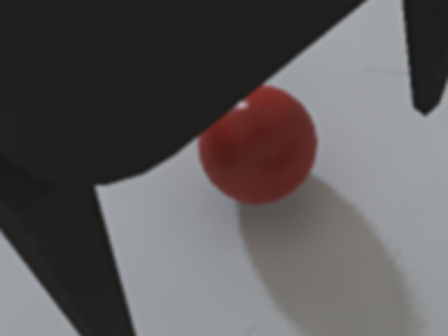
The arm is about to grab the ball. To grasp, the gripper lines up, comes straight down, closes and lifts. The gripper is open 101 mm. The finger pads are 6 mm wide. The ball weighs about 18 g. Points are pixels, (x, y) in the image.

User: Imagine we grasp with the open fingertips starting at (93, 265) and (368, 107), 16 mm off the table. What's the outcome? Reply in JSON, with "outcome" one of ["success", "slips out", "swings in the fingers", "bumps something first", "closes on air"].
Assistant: {"outcome": "success"}
